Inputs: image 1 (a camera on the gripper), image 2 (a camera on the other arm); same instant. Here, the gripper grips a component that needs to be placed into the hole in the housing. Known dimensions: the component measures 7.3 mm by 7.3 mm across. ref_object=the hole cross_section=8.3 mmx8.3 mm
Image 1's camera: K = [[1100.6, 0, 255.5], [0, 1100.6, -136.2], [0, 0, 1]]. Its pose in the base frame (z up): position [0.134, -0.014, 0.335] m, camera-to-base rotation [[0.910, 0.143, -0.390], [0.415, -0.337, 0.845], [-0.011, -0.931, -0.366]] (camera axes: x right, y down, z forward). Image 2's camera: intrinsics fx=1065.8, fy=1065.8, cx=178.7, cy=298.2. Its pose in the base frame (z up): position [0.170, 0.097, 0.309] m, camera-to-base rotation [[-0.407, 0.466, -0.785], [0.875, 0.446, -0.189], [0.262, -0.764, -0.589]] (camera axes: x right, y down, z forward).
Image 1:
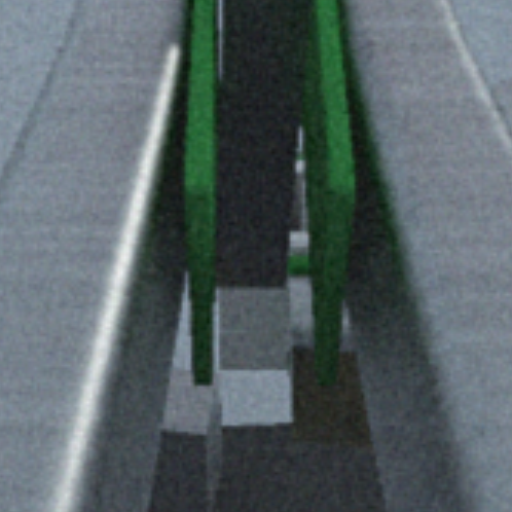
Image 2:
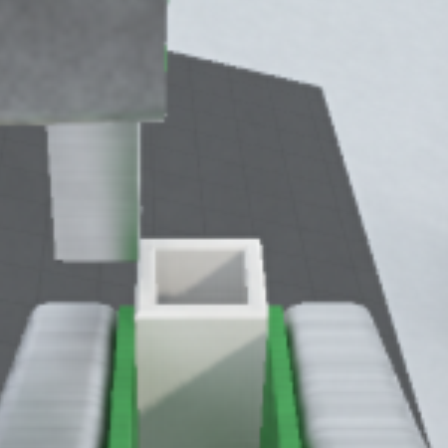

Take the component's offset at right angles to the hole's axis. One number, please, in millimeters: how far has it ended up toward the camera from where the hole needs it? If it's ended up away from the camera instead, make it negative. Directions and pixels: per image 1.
+9 mm
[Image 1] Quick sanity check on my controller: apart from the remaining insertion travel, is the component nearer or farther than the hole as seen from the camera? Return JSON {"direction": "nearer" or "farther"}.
{"direction": "nearer"}
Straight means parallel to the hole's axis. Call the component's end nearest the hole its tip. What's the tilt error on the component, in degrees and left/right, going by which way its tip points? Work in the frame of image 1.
1.6° left
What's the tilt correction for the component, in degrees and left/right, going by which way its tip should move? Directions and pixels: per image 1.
1.6° right
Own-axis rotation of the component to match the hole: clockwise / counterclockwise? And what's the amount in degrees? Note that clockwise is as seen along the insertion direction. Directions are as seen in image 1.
0.0°
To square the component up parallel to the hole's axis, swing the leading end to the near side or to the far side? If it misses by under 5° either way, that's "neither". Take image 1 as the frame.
neither
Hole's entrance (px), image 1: (268, 199)
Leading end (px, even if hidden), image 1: (249, 260)
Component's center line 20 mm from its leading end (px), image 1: (256, 133)
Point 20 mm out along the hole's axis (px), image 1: (272, 79)
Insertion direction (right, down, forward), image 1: [-0.01, 0.80, 0.60]
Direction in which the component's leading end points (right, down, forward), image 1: [-0.04, 0.81, 0.58]
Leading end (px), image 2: (99, 240)
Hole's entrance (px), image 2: (200, 273)
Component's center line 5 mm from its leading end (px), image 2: (98, 195)
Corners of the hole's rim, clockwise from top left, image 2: (155, 246), (244, 246), (248, 302), (153, 302)
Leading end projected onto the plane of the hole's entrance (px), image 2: (100, 258)
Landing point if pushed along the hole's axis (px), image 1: (249, 271)
